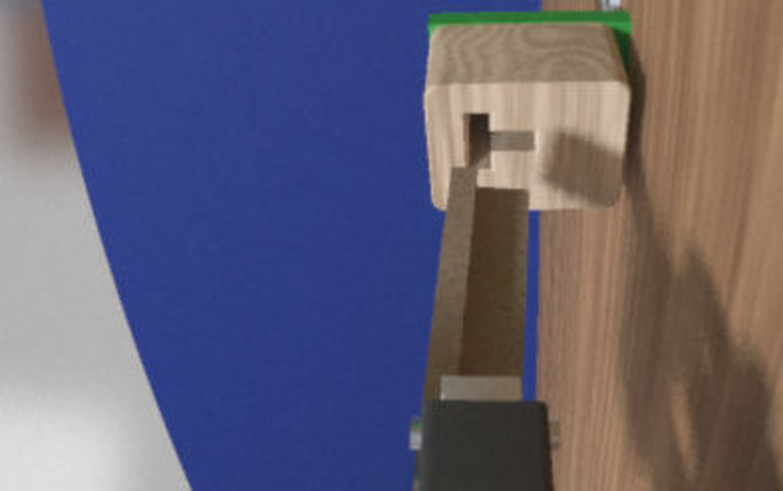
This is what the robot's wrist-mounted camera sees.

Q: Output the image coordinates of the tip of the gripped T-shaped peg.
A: x=490, y=196

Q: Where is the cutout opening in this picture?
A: x=501, y=143

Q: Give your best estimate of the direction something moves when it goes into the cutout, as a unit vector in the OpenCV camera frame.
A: [0.00, -0.63, 0.78]

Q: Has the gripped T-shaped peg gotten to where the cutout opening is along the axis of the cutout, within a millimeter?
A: No

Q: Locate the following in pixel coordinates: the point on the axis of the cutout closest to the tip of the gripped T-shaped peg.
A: x=504, y=214

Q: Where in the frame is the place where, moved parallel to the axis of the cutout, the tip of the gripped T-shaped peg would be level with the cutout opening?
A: x=489, y=126

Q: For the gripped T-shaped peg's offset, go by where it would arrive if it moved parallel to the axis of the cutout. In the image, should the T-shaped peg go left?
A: No

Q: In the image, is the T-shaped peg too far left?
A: Yes

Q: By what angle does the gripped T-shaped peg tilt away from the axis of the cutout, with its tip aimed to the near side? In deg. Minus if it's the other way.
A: 7

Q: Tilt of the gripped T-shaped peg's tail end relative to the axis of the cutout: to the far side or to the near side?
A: Far side

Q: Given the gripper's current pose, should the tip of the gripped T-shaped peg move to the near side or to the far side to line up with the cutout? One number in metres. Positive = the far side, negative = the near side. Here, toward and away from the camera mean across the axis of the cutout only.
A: 0.005

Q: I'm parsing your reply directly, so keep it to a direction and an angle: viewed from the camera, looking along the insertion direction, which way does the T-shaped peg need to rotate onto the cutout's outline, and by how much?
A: counterclockwise 3°

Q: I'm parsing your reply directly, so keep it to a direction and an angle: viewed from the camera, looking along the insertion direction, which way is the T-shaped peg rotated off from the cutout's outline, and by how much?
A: clockwise 3°

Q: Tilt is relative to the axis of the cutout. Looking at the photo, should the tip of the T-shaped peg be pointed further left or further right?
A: It should be pointed further left.

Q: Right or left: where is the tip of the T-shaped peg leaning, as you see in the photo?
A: right
